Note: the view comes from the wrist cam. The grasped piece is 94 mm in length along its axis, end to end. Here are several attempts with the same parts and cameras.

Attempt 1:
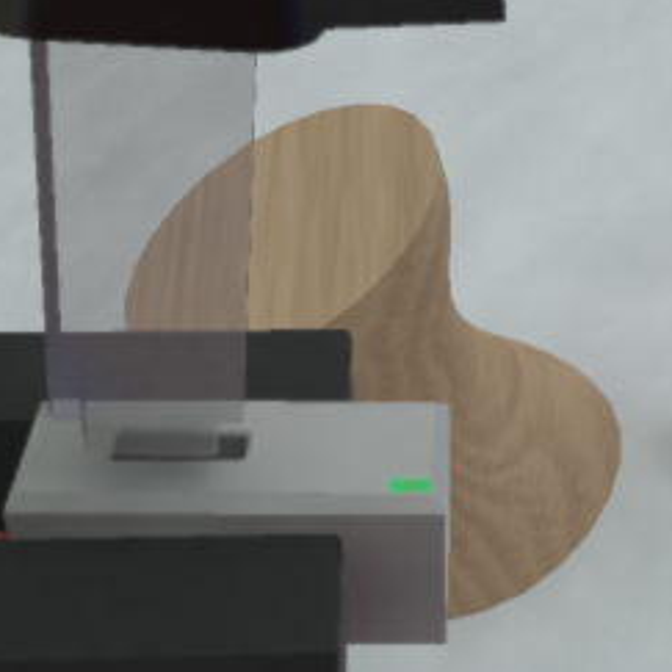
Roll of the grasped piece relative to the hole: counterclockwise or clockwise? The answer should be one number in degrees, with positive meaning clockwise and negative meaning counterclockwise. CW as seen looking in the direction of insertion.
-6

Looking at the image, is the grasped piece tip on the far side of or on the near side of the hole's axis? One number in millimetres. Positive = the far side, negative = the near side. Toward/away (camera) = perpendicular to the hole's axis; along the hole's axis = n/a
-1.1

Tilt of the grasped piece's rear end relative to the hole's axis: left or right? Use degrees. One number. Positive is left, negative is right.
-6

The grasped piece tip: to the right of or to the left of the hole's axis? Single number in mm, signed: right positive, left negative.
-2.2
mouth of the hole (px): (179,444)

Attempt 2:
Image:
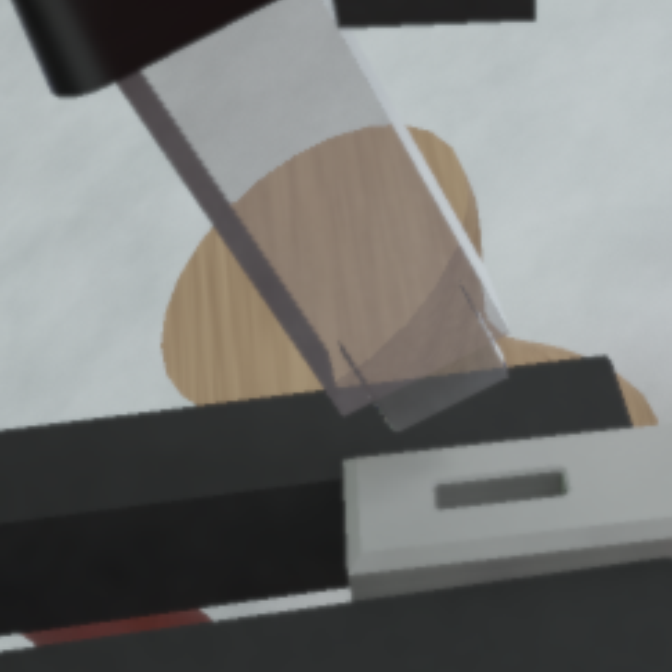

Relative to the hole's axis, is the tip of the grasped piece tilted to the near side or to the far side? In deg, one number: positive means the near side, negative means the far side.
-1

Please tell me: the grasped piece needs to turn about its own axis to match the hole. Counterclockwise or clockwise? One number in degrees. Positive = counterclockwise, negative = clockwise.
-7

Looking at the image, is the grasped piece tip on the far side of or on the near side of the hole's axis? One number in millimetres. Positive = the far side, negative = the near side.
2.5

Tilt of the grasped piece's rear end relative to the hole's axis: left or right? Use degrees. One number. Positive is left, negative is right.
21

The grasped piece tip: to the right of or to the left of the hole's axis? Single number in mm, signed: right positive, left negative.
-3.4
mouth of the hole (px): (499,487)

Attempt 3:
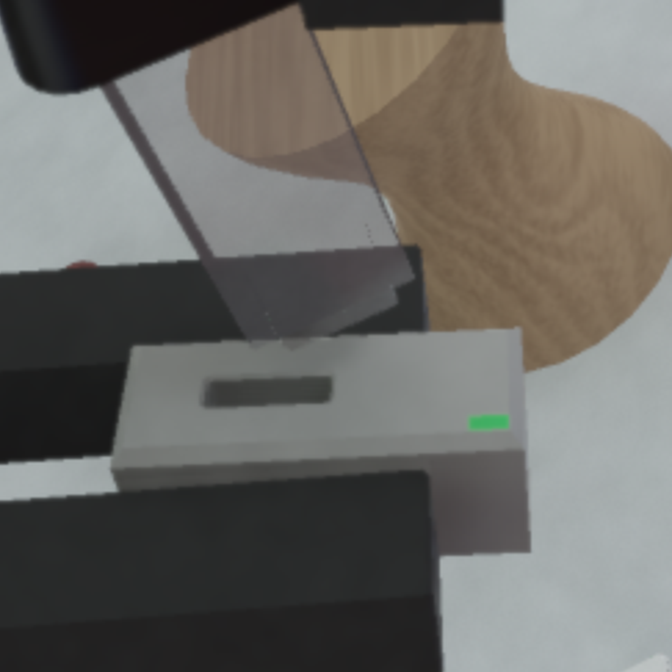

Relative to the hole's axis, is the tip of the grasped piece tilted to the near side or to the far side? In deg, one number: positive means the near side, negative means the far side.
-5

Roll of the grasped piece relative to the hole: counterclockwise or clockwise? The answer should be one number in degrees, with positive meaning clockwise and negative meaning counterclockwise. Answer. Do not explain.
-20

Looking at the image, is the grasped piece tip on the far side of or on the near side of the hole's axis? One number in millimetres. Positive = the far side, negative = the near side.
3.1

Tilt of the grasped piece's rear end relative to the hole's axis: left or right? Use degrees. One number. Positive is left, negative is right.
10

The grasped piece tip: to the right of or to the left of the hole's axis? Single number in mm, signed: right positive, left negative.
7.1
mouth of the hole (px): (267,389)

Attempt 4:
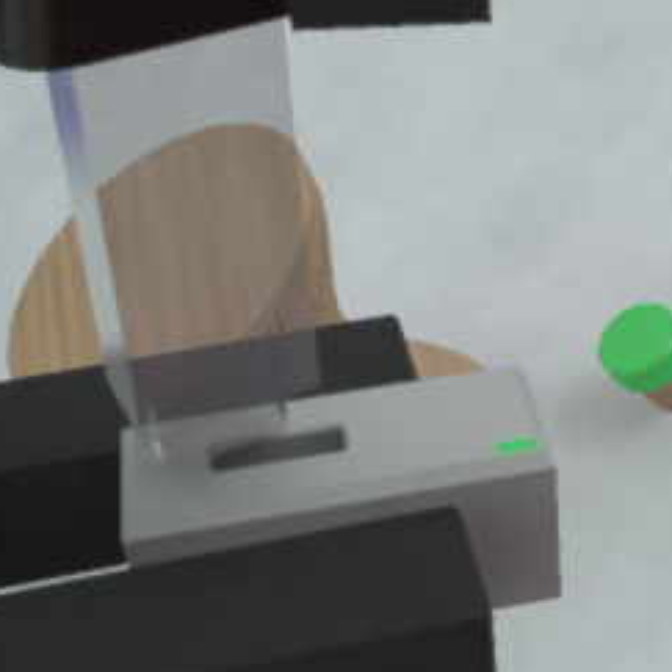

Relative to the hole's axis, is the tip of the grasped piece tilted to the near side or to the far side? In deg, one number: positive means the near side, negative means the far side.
-1

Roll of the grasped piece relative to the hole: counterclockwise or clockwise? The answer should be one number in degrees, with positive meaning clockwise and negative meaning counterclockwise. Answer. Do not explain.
-17

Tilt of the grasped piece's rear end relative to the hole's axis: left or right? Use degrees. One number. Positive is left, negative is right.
-2

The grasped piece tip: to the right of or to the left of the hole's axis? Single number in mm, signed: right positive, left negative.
-4.2
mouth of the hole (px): (277,446)

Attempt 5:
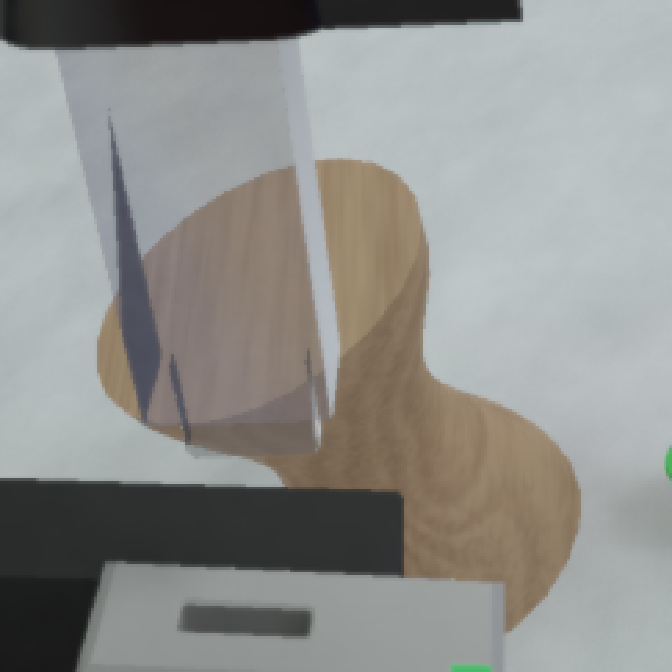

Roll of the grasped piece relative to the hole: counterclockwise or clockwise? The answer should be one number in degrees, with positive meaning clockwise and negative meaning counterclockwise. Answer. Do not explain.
0

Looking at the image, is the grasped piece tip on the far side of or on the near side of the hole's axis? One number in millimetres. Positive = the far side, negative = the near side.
4.8

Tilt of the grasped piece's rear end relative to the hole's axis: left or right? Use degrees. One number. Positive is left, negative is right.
8

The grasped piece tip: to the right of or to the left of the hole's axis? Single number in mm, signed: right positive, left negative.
0.9
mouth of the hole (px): (245,618)

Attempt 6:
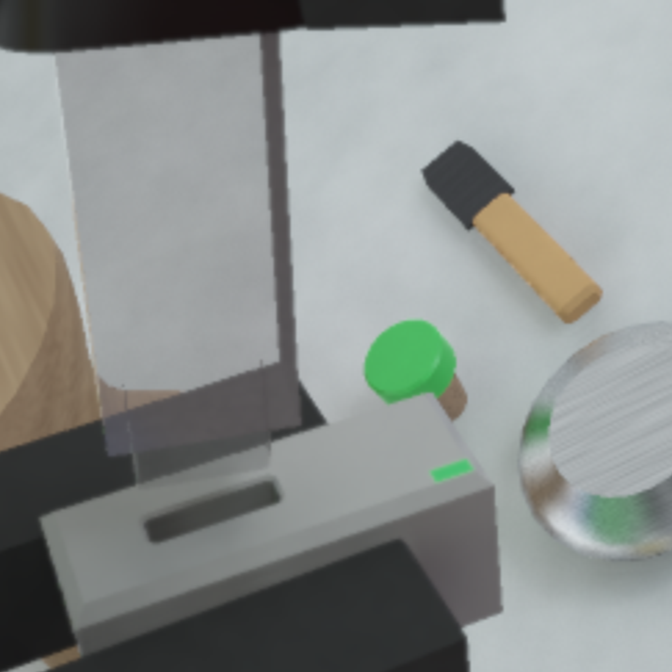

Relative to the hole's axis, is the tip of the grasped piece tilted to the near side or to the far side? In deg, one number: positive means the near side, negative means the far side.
3

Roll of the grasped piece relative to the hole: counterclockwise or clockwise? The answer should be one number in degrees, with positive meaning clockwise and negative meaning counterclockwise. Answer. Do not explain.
7

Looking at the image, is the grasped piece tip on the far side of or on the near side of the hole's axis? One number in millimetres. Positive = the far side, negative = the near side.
0.0

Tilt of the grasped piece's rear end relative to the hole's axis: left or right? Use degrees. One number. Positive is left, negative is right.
-5

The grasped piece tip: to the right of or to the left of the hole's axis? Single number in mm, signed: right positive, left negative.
0.0
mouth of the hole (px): (212,508)

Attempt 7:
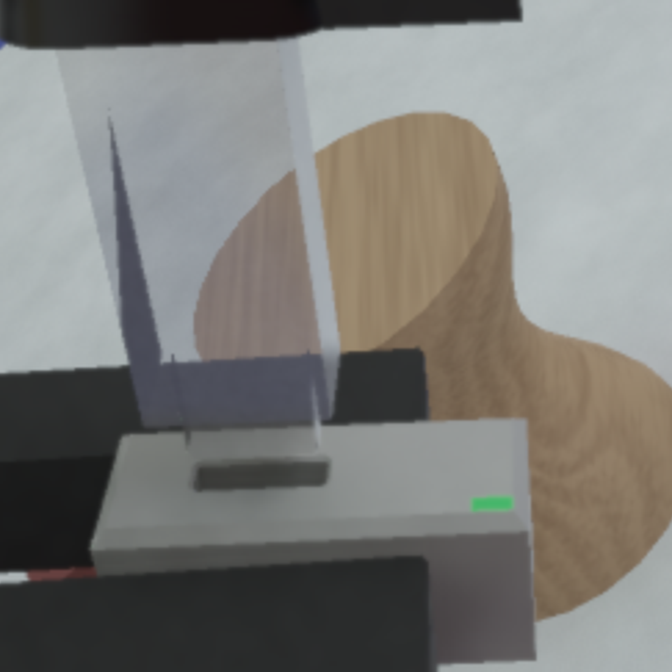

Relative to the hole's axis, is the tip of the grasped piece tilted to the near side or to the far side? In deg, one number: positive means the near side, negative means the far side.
0

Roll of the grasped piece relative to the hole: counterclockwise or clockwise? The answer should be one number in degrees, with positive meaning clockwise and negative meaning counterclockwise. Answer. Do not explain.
0

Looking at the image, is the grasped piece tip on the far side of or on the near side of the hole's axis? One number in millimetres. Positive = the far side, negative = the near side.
0.0

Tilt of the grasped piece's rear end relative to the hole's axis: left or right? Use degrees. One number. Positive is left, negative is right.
0

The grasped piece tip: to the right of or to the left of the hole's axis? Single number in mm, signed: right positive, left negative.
0.0
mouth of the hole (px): (260,473)

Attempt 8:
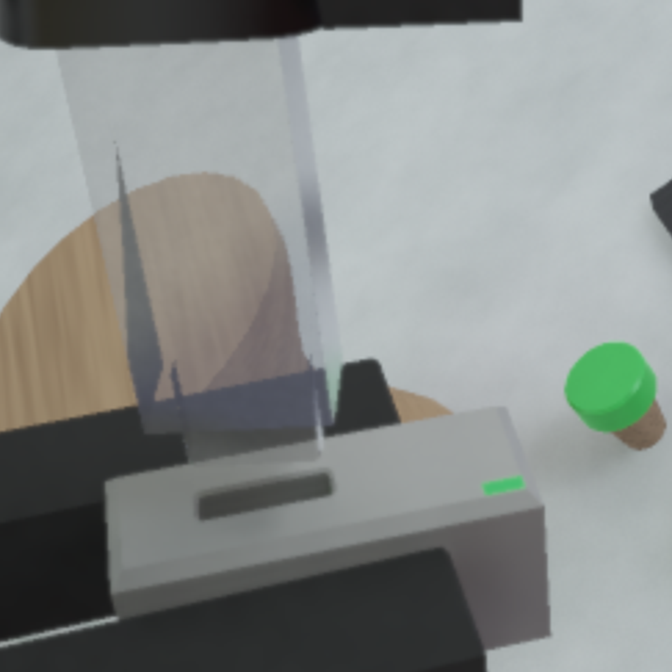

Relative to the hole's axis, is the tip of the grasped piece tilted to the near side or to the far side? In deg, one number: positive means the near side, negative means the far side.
0

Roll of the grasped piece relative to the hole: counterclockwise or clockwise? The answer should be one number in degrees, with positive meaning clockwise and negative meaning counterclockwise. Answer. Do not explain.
13

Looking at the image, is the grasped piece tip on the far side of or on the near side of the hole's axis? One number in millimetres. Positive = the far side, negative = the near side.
0.0

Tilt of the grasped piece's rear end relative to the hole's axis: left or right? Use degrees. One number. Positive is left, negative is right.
0

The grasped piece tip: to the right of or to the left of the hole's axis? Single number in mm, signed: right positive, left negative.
0.0
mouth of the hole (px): (264,493)
